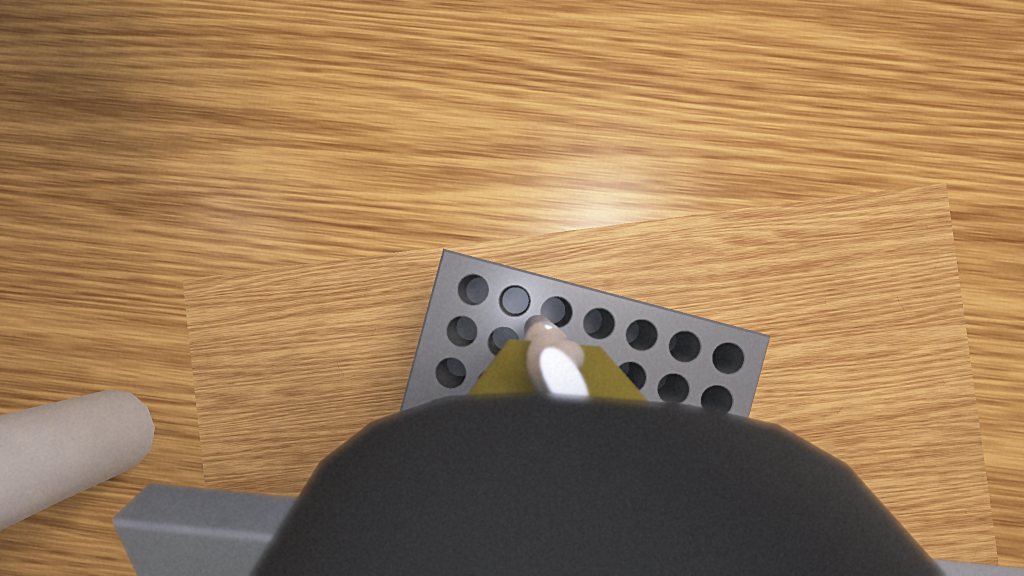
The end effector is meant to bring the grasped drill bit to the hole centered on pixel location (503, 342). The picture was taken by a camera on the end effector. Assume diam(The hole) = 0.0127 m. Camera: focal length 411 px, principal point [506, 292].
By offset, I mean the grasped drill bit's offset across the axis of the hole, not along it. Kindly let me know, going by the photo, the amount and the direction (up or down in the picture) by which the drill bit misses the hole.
Up, 6 mm

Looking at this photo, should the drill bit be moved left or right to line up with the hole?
It should be moved left.

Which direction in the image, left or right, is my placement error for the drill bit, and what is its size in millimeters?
Right, 14 mm
